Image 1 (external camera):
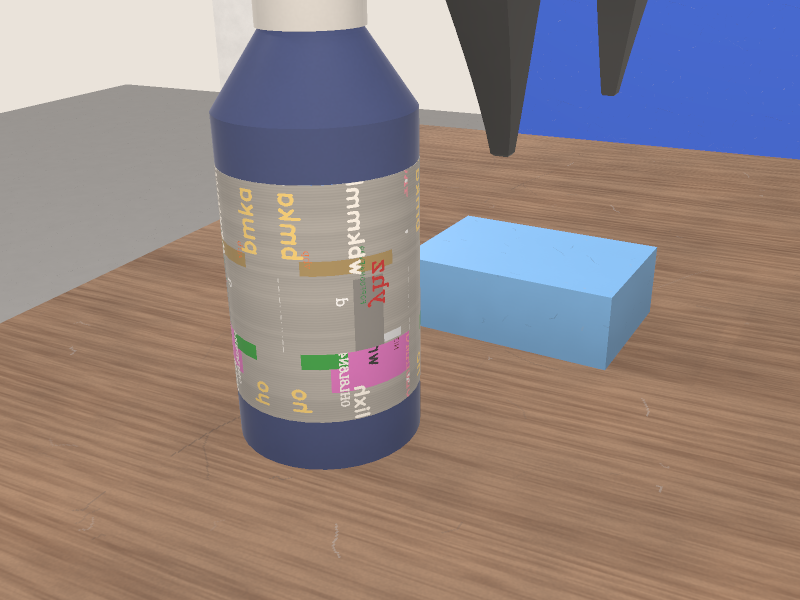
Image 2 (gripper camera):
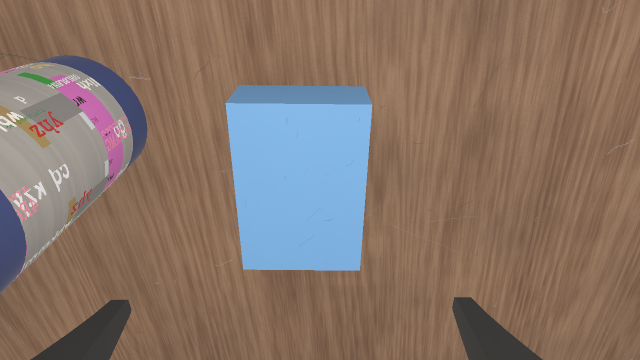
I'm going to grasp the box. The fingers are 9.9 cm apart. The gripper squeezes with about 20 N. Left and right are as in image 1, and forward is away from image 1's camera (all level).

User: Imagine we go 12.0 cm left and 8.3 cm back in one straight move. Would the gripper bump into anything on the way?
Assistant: Yes.
